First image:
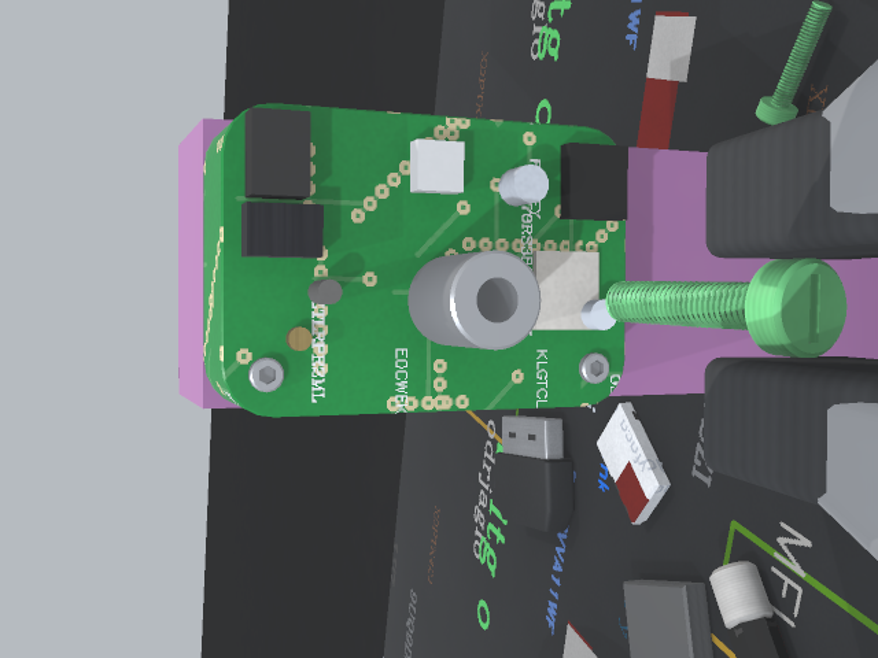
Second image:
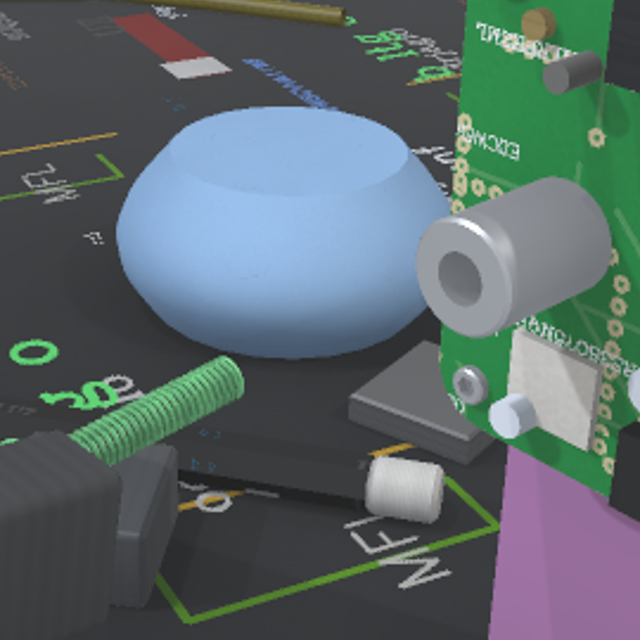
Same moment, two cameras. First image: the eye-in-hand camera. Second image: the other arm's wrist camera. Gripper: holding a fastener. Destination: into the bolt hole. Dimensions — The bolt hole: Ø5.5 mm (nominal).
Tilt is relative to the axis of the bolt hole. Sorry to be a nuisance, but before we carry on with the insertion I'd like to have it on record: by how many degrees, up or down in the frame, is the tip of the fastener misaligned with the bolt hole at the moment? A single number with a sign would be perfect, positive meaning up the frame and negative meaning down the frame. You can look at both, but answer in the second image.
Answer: +4°
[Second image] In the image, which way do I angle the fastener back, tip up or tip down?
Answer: Tip down
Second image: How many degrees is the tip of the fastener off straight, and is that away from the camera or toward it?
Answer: 5°, toward the camera
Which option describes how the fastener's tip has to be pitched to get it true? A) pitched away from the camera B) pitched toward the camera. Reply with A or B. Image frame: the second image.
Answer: A
